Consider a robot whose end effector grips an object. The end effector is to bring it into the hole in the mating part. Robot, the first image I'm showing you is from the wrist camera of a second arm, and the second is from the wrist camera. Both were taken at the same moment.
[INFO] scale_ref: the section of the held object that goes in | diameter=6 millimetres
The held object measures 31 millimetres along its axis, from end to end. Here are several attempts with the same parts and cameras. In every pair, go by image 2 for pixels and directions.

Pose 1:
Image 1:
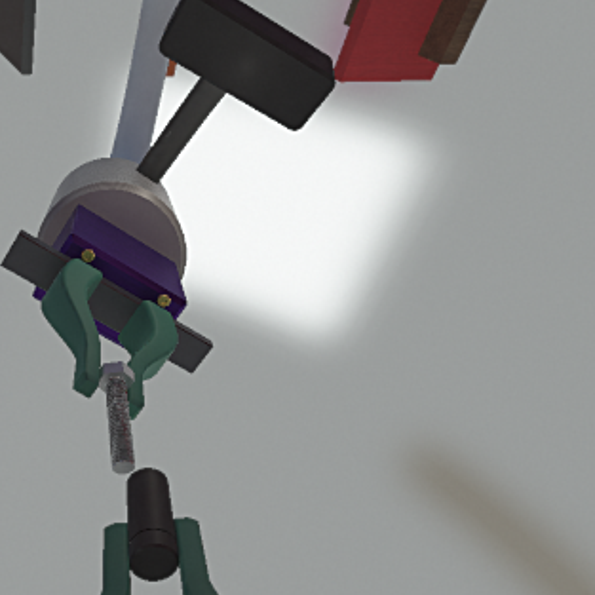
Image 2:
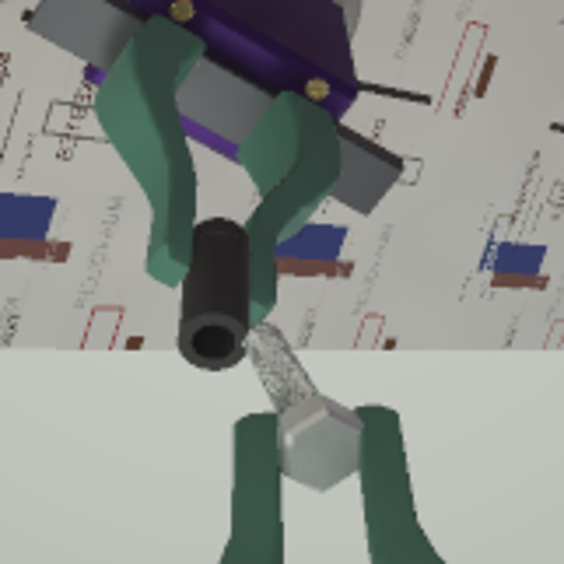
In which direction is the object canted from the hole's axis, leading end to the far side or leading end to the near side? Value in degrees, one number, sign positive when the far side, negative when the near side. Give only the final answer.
+16
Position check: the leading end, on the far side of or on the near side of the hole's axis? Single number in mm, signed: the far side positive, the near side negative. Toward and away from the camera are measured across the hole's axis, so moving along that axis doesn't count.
-1

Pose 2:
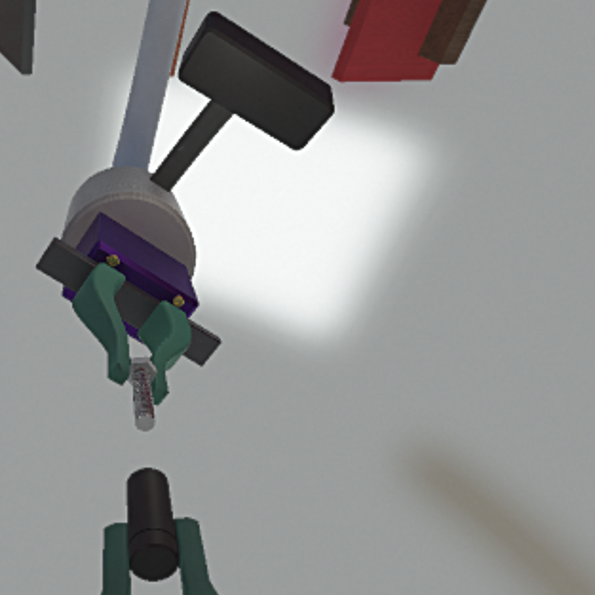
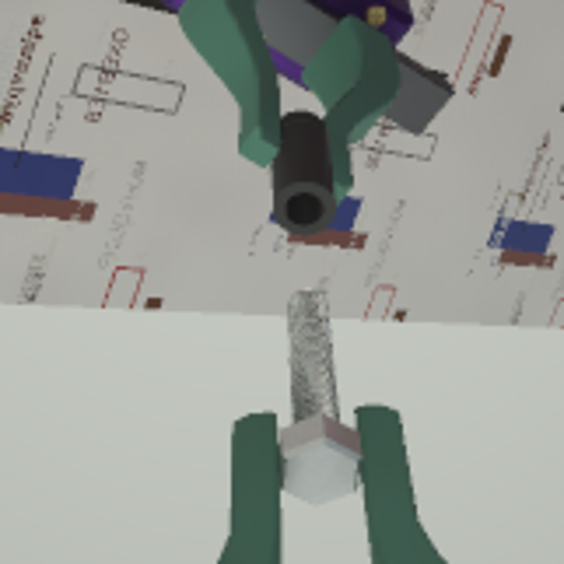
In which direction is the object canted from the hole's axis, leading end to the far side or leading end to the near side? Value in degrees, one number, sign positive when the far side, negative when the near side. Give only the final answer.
+1
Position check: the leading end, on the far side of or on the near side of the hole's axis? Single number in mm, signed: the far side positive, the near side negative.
-1
